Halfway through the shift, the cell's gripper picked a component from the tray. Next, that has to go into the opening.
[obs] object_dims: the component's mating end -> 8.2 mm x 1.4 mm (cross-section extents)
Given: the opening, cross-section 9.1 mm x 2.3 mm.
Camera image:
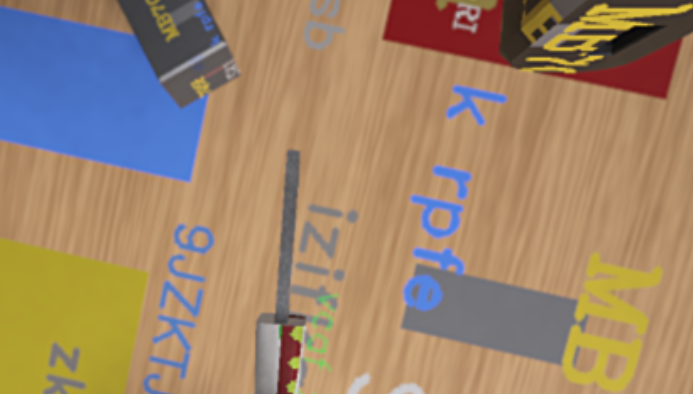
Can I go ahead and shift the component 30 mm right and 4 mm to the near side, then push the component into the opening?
Not yet. Tilt the component's tail end 3° right and 4° to the far side, pivoting on its tip. Twist it 2° counterclockwise, as seen from its tail end. Then make that move, and slide it straight in.
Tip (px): [294, 155]
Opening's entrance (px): [622, 41]
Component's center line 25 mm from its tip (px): [277, 384]
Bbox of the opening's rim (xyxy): [587, 26, 663, 55]
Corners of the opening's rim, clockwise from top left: [587, 55], [635, 26], [663, 26], [611, 55]
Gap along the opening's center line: 9 mm
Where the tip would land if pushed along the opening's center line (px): [294, 64]
